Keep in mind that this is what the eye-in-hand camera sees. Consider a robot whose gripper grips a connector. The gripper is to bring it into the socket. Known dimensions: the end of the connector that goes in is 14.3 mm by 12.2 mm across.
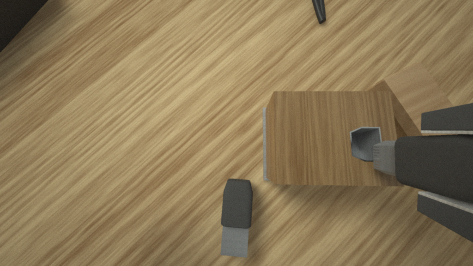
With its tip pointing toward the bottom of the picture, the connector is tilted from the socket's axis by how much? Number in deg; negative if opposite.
-5.9

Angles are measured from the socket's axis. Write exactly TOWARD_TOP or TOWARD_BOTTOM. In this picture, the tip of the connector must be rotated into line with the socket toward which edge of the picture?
TOWARD_BOTTOM

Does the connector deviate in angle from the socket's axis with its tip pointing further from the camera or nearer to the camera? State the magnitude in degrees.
Further, 4.6 degrees

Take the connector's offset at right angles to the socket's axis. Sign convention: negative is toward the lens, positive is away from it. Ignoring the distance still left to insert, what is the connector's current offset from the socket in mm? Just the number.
4.9

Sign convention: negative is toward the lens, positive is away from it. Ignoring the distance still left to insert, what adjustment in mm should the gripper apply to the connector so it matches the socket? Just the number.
-4.9

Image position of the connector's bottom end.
(388, 157)

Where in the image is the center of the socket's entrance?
(366, 144)

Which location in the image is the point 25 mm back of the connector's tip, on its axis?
(454, 164)

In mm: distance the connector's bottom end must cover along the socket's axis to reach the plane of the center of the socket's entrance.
4.3 mm

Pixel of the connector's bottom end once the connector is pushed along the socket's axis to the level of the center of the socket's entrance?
(380, 157)
